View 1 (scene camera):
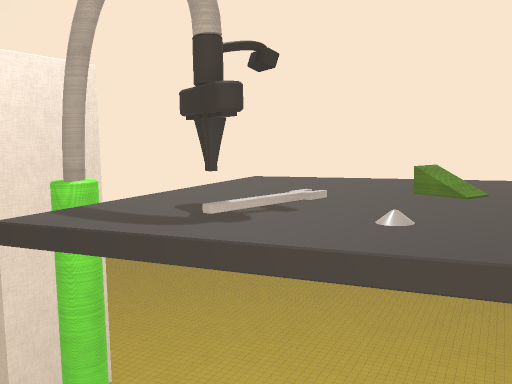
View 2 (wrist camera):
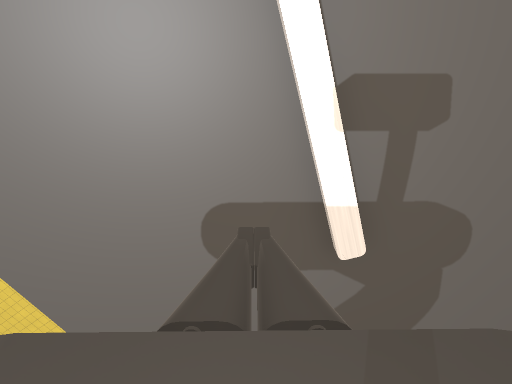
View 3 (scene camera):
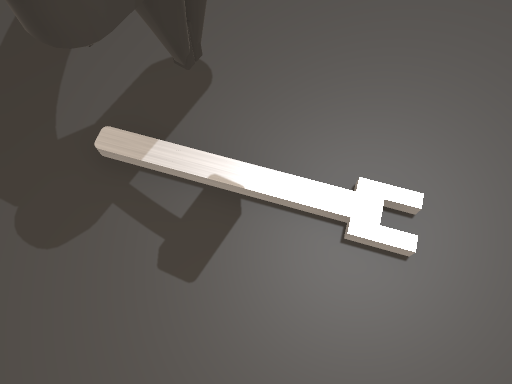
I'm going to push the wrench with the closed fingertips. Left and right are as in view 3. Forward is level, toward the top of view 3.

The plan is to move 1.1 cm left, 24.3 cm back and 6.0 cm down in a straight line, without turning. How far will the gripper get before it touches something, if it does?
About 21.1 cm
